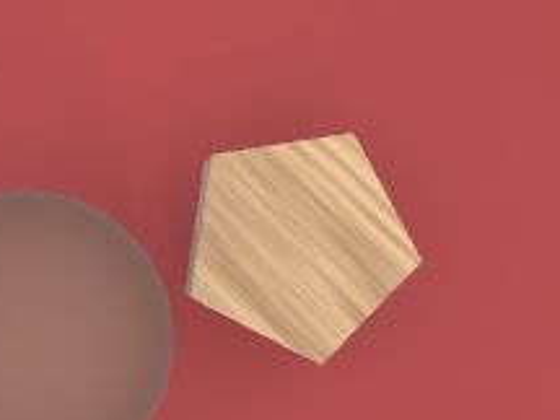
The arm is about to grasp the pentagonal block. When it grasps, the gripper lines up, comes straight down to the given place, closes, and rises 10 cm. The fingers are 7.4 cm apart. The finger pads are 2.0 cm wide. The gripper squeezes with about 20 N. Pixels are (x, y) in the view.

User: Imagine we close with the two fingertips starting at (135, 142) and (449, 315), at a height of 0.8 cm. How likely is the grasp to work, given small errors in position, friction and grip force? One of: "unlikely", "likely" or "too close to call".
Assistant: likely
